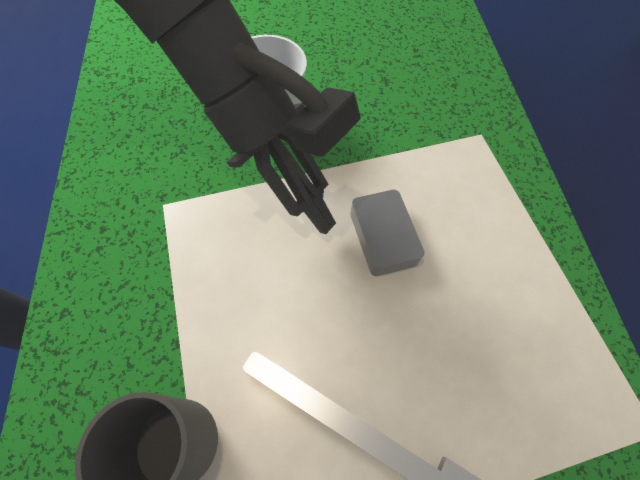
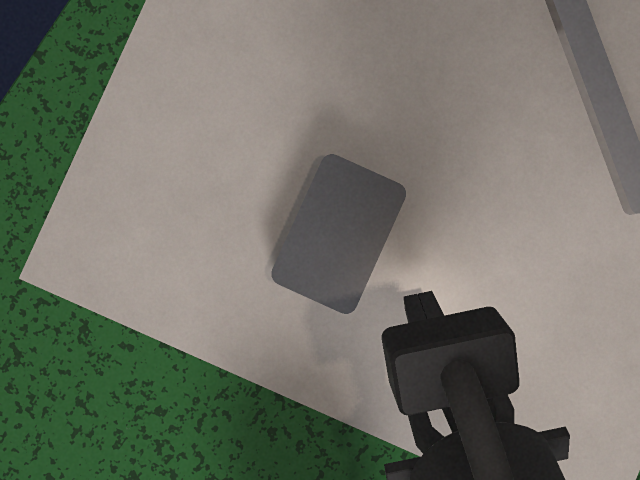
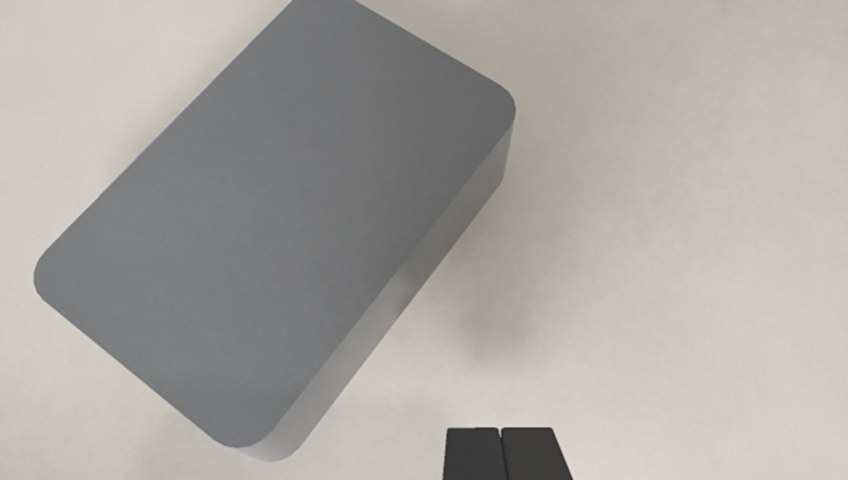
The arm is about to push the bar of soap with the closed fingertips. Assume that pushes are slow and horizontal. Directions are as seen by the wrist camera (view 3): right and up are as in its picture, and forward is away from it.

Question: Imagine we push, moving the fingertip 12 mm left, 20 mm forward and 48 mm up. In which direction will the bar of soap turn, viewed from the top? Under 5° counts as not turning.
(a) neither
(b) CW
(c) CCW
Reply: c
